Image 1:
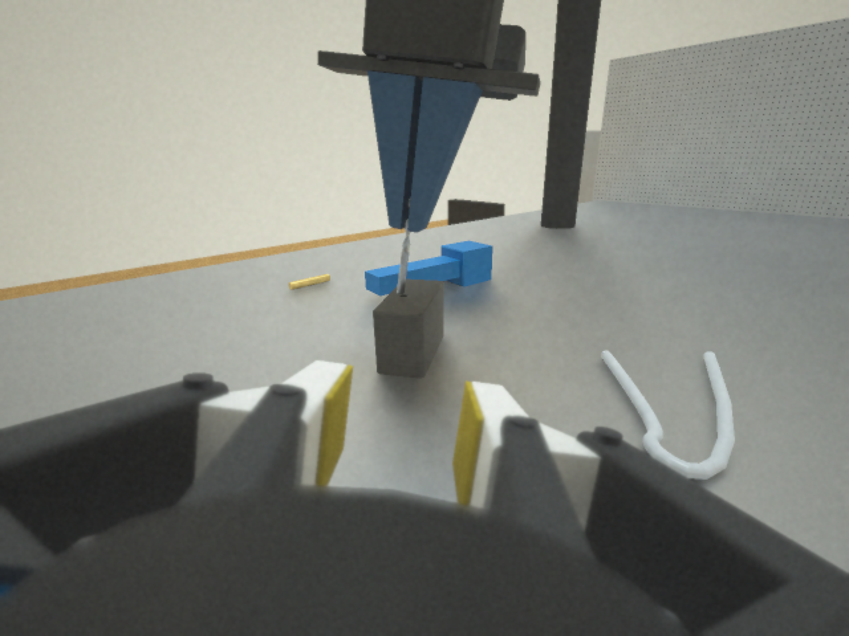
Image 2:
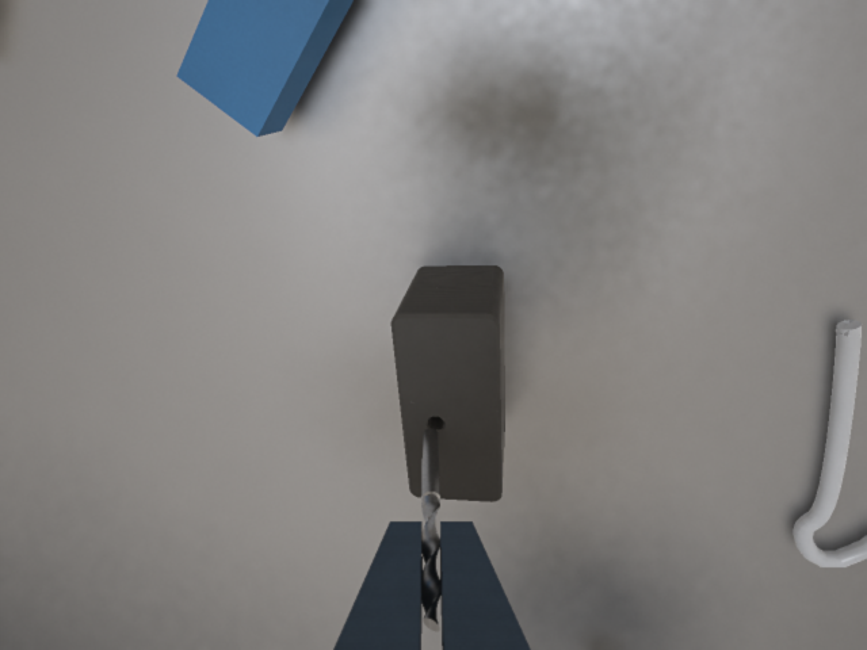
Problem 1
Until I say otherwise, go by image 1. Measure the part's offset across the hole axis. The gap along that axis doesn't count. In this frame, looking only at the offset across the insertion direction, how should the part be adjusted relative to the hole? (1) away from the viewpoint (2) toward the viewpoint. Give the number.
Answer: 1
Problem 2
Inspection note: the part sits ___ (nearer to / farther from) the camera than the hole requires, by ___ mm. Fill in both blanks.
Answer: Nearer to, 1 mm
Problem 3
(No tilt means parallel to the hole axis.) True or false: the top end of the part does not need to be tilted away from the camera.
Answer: False
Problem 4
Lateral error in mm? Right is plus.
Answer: -2 mm
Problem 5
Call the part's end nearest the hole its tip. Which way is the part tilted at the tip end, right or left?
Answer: Left
